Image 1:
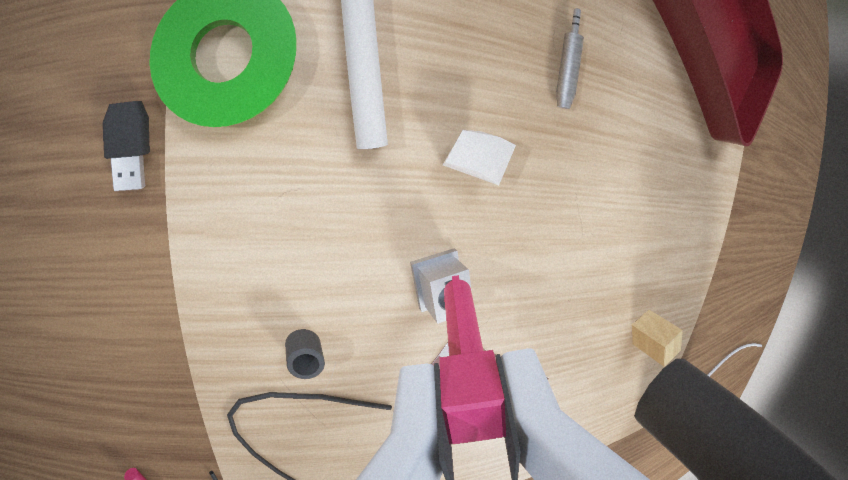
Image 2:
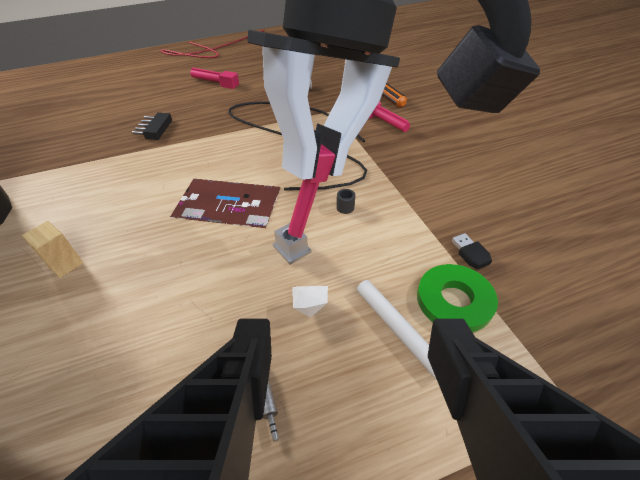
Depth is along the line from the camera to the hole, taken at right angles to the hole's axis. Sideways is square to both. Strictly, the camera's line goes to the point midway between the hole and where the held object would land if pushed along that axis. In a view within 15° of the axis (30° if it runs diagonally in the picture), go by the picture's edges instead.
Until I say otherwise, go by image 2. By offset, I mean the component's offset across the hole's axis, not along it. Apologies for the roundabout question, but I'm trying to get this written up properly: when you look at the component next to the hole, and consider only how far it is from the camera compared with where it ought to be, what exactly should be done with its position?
Move it farther from the camera
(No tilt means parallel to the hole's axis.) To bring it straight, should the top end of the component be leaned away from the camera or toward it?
Lean it 10 degrees toward the camera.
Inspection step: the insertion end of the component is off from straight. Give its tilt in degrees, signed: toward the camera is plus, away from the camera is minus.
10°
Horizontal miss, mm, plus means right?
3 mm
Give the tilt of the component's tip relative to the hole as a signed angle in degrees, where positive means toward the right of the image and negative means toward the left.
-18°
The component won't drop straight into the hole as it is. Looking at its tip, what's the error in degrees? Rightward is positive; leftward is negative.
-18°
